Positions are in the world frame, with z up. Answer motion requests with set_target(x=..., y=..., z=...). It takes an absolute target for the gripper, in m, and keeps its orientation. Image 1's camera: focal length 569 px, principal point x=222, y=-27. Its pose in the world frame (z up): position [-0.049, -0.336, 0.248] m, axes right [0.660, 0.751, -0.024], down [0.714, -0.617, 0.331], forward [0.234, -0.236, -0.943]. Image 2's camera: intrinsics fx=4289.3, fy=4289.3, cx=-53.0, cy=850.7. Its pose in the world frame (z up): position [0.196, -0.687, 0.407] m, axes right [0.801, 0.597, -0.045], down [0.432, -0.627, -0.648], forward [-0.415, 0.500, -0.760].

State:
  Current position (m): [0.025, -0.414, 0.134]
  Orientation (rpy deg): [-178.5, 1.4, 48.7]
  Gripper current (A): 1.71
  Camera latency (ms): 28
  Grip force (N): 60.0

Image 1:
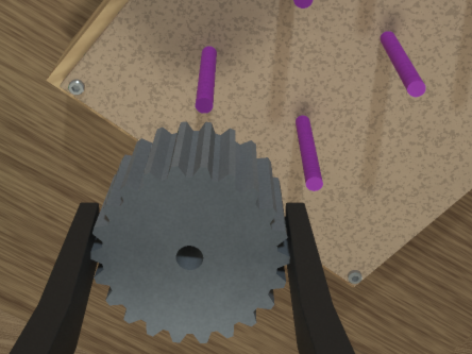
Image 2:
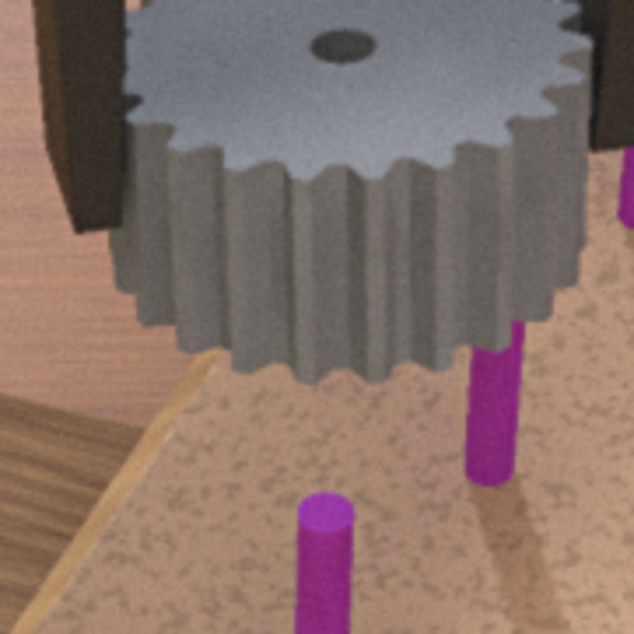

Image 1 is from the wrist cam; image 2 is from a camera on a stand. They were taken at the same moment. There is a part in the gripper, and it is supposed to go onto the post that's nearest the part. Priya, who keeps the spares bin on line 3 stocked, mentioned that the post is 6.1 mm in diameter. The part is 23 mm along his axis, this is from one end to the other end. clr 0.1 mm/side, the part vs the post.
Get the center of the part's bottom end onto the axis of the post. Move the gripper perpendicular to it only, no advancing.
set_target(x=0.022, y=-0.411, z=0.134)
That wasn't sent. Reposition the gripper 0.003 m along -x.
set_target(x=0.022, y=-0.414, z=0.134)
